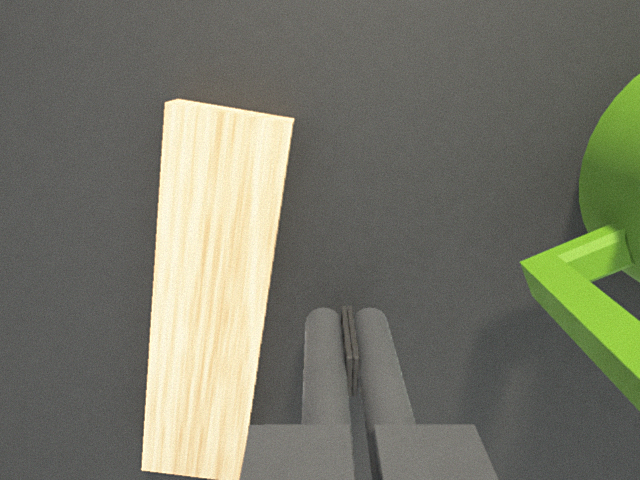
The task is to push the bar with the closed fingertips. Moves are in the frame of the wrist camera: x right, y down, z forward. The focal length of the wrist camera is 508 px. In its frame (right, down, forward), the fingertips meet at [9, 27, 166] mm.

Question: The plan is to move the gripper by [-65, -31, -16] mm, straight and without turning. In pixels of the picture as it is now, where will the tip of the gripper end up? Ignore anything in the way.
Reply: [129, 225]

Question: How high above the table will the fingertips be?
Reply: 14 mm

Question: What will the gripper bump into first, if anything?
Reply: The bar

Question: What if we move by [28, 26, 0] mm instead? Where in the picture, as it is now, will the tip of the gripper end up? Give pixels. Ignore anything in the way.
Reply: [432, 401]
